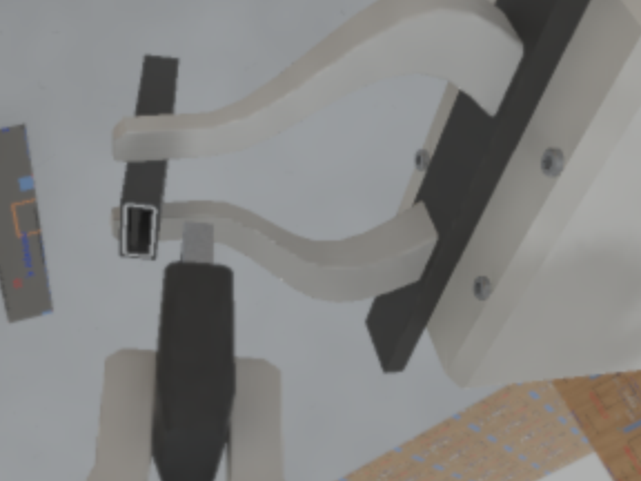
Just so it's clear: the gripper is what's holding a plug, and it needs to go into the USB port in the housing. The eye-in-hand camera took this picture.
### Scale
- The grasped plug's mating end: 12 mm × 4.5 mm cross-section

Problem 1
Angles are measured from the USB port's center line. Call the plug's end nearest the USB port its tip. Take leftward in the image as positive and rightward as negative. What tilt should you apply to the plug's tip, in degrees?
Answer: -2.3°
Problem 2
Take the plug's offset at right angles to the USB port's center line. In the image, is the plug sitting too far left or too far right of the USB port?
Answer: Right
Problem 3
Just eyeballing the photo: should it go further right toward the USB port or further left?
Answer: It should go further left.
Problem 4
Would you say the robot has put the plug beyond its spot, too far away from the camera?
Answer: No
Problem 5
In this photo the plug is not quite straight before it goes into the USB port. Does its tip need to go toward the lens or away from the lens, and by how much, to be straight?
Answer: Toward the lens, 6.0°
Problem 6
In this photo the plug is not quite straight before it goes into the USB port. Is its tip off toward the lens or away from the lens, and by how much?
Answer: Away from the lens, 6.0°
